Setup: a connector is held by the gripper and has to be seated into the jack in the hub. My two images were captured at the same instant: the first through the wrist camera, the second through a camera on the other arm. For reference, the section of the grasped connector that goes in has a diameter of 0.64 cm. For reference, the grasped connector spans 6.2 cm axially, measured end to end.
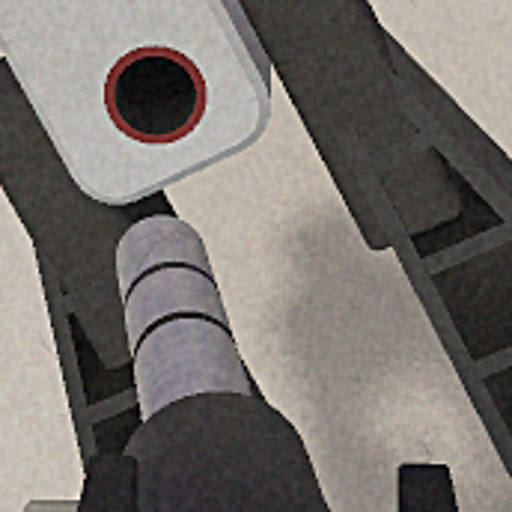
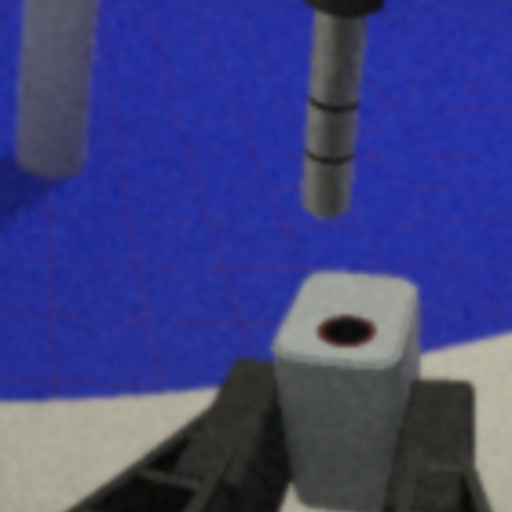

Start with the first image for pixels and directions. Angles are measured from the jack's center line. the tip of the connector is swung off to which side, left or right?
left
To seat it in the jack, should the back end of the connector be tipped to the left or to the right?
left
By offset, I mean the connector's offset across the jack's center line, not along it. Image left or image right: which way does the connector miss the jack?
Image right
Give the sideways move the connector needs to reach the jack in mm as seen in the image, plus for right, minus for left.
-2.8 mm
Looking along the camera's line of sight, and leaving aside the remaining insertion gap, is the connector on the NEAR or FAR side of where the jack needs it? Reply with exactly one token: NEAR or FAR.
FAR
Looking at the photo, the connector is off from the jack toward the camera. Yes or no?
No
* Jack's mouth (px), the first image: (155, 95)
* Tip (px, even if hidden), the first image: (159, 252)
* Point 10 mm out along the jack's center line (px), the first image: (146, 130)
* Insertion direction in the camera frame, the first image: [0.11, -0.25, 0.96]
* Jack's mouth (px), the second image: (346, 331)
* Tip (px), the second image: (325, 209)
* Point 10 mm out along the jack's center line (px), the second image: (342, 276)
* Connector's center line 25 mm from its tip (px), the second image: (339, 39)
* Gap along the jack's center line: 23.6 mm
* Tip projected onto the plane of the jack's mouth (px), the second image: (335, 350)
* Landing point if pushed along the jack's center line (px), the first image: (177, 149)
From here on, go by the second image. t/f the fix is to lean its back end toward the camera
false
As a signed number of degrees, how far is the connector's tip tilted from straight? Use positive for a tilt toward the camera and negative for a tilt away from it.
-7°
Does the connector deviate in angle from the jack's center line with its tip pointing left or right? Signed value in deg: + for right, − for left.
-6
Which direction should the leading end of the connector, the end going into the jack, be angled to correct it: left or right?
right
